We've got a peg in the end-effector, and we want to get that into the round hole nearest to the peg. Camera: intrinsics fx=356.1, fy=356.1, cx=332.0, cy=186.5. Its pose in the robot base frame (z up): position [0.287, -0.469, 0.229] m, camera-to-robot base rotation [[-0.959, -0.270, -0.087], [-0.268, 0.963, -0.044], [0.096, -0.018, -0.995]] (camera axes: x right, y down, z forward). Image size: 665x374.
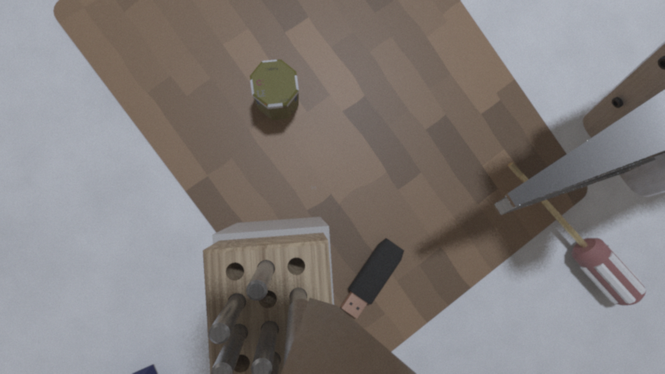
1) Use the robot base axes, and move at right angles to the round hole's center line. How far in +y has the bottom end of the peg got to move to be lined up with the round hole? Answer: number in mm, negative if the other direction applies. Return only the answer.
-1.6

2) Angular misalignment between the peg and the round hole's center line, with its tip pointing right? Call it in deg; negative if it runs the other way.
0

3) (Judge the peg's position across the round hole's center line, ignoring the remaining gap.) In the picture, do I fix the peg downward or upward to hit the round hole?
Fix it upward in the picture.

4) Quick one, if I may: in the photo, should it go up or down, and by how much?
Up, 2.0 mm

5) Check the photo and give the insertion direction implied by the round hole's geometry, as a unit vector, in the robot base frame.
[0.00, 0.00, -1.00]

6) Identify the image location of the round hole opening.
[296, 266]

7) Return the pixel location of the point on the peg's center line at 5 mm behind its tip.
[300, 316]

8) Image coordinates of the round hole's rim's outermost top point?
[296, 257]

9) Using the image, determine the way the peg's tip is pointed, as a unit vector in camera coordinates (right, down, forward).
[-0.10, 0.02, 1.00]

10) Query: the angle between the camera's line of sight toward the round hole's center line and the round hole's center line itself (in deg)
11

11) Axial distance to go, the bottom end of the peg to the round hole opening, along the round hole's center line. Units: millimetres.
Can't tell exactly when looking along the axis: about 33 to 48 mm. A side view would settle it.

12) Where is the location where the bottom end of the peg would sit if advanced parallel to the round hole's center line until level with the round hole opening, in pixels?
[299, 271]

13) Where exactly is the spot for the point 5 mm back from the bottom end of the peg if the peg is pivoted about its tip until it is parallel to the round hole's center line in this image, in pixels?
[300, 316]
